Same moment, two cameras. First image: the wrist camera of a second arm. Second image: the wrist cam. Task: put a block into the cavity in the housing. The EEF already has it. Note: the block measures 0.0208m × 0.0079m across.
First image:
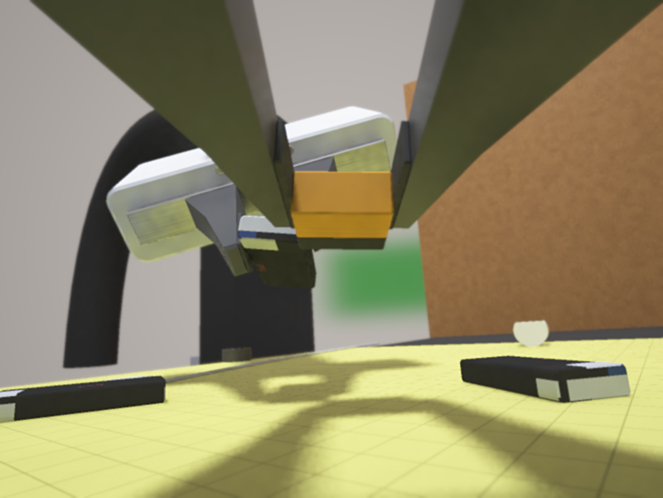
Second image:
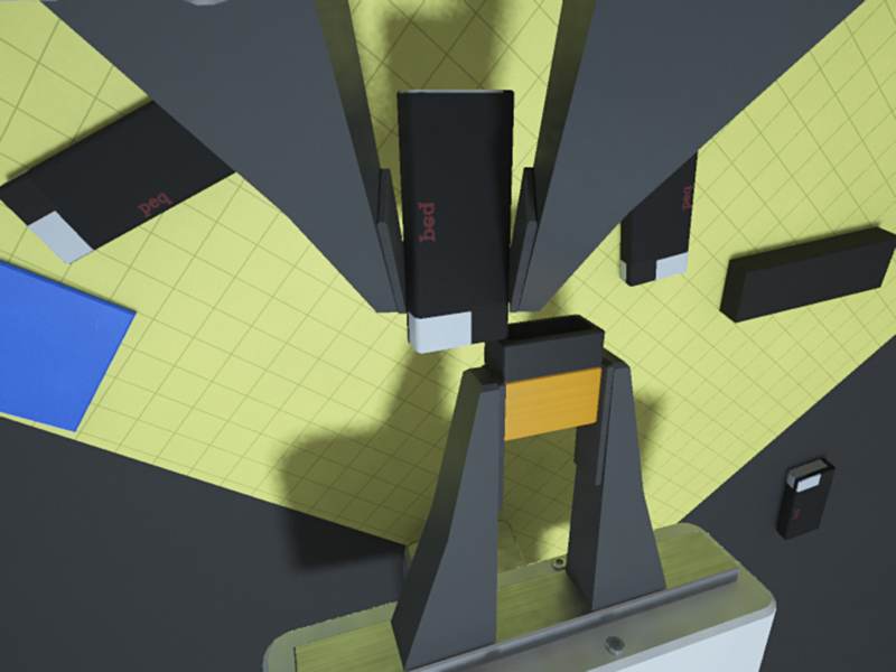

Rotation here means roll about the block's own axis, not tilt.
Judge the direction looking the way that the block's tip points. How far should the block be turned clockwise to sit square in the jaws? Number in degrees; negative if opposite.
23
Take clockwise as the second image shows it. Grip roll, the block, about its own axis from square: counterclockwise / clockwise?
Counterclockwise
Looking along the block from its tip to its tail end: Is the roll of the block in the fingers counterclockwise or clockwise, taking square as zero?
Clockwise
